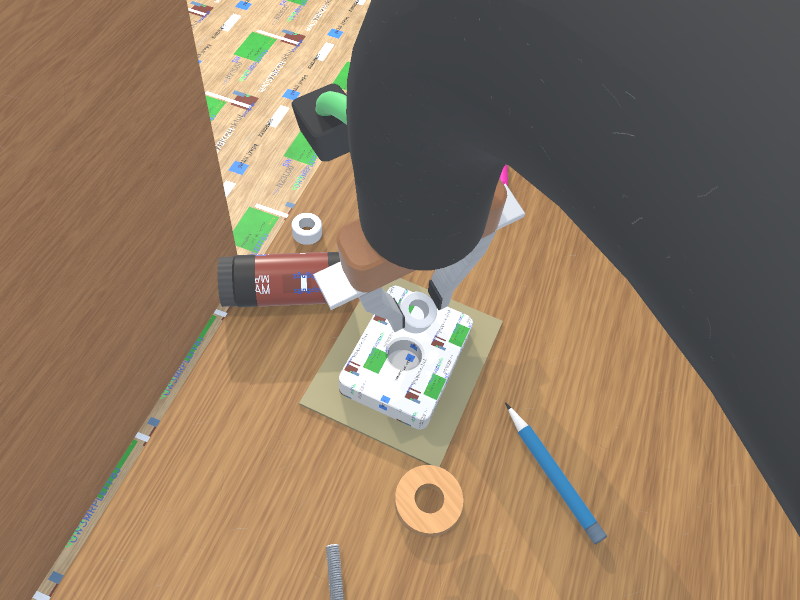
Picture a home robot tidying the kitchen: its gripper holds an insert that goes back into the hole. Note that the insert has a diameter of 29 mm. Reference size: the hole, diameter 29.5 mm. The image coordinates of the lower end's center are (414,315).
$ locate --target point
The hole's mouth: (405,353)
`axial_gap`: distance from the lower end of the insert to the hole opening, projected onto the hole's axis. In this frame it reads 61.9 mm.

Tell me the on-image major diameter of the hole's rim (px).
35 px
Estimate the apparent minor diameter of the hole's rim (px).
30 px
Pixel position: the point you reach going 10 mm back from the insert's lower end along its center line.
(417,311)
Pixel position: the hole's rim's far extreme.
(407,339)
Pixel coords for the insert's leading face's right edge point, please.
(431,320)
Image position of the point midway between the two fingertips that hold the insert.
(416,309)
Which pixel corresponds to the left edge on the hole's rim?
(387,350)
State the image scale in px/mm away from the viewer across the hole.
1.0
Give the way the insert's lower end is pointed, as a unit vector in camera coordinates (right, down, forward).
[-0.24, 0.34, 0.91]
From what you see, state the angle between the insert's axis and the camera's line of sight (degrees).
24 degrees
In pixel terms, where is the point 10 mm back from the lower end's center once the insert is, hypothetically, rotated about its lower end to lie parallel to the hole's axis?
(415,308)
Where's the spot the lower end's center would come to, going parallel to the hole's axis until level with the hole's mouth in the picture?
(406,354)
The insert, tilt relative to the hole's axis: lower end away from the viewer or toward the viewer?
Away
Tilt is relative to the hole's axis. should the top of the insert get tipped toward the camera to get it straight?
no
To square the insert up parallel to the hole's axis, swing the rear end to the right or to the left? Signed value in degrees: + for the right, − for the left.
-11
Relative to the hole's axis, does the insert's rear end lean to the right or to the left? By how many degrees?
Right, 11 degrees
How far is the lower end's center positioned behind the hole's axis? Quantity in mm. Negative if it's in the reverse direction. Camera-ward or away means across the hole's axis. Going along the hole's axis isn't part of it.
0
